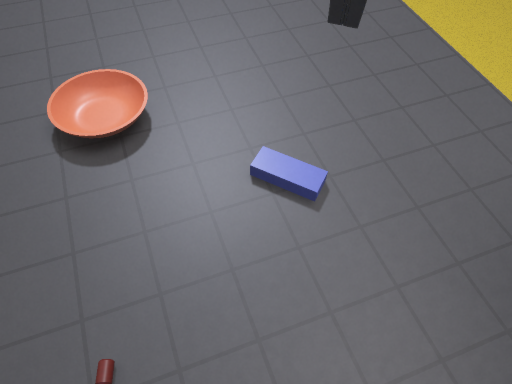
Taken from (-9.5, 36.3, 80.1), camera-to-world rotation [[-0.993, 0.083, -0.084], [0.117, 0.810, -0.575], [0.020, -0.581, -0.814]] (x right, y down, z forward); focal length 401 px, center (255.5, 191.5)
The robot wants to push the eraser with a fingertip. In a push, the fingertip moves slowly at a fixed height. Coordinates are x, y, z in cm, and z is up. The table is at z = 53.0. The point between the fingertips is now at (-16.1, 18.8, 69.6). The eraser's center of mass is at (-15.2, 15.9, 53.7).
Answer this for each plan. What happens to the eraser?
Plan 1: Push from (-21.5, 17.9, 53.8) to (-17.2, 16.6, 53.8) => It slides along with almost no turn.
